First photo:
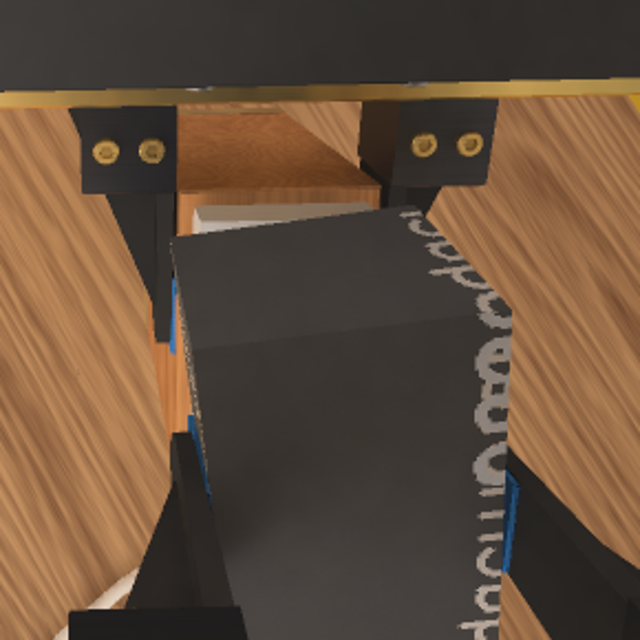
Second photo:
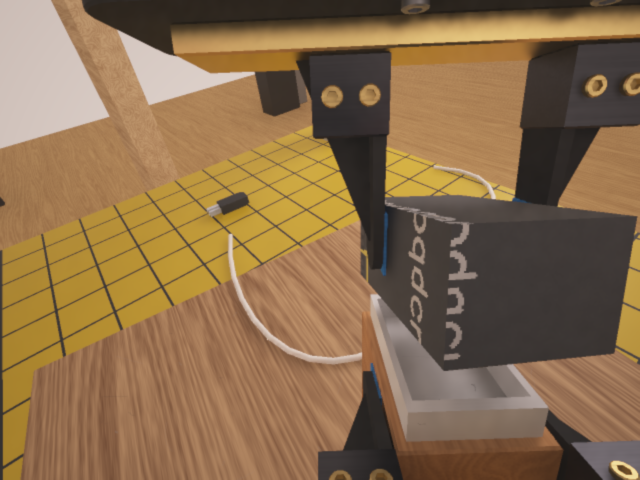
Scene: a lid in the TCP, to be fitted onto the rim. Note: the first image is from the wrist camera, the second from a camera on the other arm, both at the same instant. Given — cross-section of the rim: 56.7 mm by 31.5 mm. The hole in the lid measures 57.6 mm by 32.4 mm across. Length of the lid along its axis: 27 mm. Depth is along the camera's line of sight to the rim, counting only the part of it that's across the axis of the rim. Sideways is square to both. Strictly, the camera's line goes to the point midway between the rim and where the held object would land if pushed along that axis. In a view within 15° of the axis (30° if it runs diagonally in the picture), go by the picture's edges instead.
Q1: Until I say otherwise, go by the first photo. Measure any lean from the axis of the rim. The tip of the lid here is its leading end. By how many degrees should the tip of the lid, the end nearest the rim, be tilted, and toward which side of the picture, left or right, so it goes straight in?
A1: 4° to the left
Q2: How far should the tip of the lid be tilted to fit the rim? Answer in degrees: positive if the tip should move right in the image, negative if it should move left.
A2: -4°
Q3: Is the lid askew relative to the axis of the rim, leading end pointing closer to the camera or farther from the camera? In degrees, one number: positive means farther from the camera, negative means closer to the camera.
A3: -6
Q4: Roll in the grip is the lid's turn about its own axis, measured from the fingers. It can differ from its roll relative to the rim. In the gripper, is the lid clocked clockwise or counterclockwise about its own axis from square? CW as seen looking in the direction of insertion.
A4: counterclockwise
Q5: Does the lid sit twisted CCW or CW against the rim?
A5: It sits twisted 8° CCW.
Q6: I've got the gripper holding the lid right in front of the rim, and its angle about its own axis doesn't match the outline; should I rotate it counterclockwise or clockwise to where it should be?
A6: Rotate it 8° clockwise.
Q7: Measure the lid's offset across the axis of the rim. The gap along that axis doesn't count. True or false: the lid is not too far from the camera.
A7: True
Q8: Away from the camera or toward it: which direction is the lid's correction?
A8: Away from the camera.
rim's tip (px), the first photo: (286, 369)
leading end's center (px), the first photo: (301, 389)
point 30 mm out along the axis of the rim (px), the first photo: (343, 482)
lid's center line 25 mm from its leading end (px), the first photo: (352, 517)
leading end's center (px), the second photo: (450, 303)
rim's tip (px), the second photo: (436, 336)
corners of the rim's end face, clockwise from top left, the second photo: (370, 294), (452, 291), (548, 407), (407, 412)
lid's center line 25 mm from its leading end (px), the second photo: (455, 213)
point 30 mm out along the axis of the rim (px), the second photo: (443, 242)
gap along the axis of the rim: 13.9 mm
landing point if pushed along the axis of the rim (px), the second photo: (446, 345)
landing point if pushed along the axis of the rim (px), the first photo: (279, 345)
